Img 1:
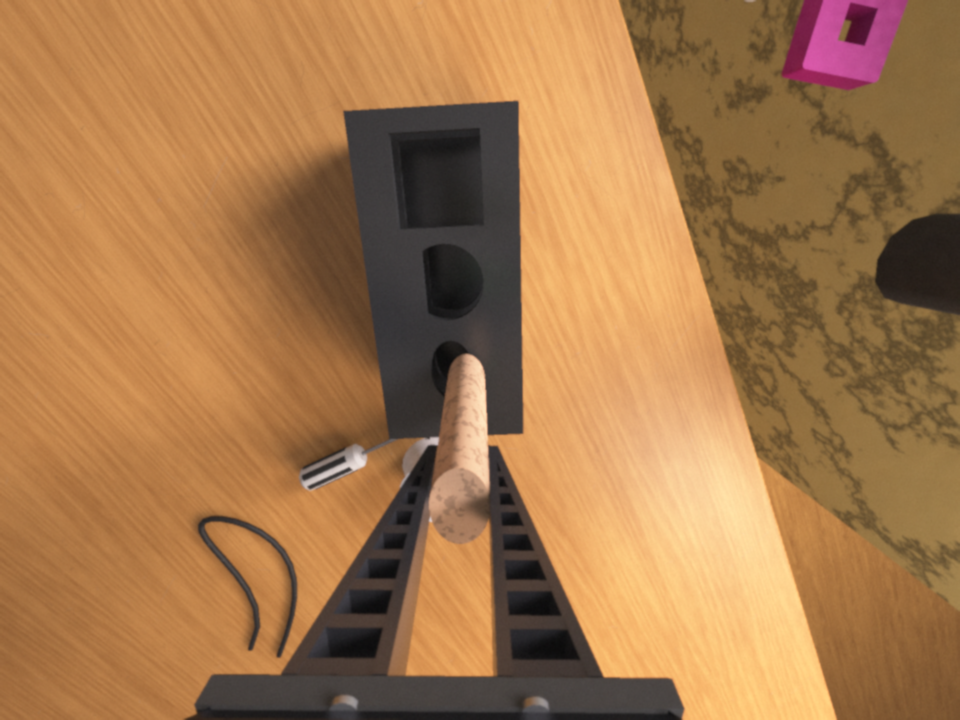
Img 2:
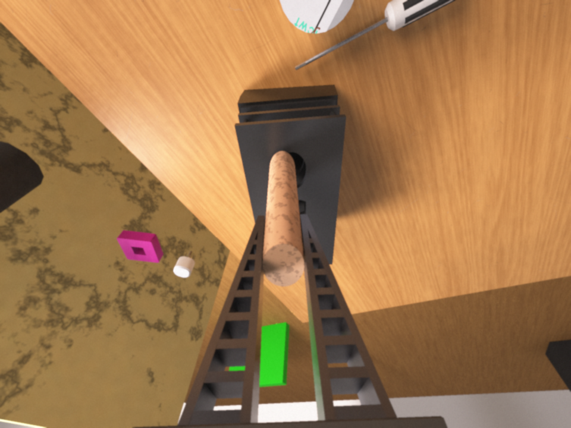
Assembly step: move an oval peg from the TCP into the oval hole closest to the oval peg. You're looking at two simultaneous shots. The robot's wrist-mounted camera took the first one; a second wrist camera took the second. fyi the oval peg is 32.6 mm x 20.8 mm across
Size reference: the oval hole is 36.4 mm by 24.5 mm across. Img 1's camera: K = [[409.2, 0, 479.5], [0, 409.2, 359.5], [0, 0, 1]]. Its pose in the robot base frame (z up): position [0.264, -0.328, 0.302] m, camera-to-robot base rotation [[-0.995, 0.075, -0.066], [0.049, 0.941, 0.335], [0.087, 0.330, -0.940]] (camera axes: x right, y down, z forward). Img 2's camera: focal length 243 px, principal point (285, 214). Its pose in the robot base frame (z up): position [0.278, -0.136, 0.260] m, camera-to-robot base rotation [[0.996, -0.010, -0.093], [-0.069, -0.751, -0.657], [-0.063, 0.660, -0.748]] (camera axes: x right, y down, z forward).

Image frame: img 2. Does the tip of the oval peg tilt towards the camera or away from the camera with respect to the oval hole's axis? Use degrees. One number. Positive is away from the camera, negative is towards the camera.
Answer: 3
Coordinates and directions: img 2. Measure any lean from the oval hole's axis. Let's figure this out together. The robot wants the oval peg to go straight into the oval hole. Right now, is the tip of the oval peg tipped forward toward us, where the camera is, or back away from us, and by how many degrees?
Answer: Back away from us, 3 degrees.
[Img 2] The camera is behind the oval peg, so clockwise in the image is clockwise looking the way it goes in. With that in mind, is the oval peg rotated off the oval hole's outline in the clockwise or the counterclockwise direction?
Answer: It's rotated off in the clockwise direction.
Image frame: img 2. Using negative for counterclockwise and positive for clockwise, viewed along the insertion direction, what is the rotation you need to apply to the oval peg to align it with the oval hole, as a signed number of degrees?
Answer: -3°
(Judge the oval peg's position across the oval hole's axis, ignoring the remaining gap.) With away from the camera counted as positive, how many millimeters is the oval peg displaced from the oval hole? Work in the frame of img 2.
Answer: -4.9 mm
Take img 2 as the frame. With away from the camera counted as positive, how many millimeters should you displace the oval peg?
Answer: 4.9 mm
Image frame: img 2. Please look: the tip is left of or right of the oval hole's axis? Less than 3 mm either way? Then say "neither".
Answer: Left
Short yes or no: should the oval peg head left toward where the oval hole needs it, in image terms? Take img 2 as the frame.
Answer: No
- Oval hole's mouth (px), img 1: (452, 371)
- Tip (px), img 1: (466, 380)
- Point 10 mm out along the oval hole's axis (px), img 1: (450, 377)
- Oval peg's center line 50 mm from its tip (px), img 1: (463, 428)
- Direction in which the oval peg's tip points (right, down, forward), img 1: [-0.01, -0.38, 0.93]
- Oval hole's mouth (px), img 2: (292, 171)
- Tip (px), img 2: (282, 169)
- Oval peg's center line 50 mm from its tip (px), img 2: (282, 206)
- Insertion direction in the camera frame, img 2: [-0.03, -0.66, 0.75]
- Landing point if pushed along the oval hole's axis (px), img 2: (282, 167)
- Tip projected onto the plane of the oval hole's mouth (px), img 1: (466, 378)
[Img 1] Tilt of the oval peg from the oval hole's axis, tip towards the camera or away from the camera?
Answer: Towards
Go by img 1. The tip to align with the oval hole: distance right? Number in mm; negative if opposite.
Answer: -8.8
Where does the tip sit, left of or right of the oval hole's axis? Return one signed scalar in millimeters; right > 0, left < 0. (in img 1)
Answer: 8.8
